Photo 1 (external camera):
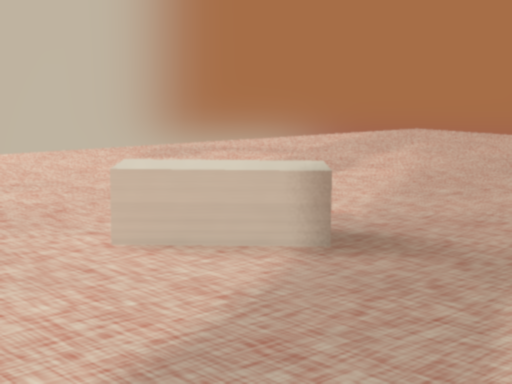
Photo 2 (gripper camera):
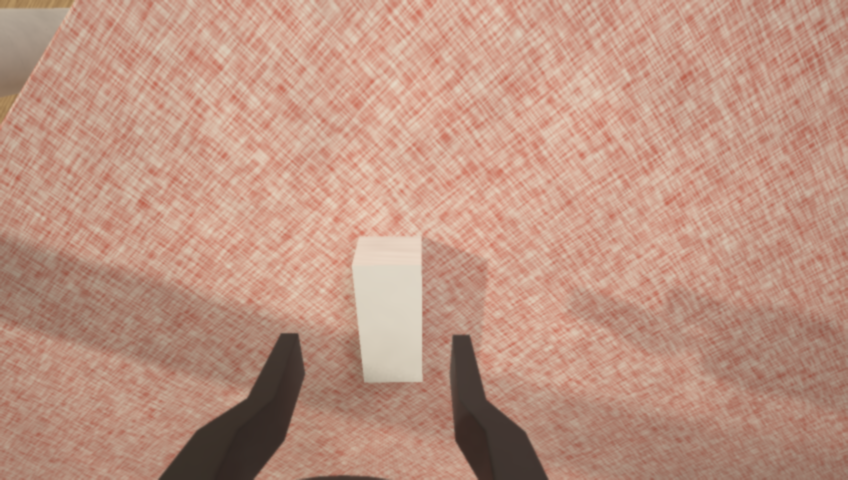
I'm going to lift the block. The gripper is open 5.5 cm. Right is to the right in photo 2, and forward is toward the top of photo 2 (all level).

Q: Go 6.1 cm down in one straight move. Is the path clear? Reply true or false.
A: true
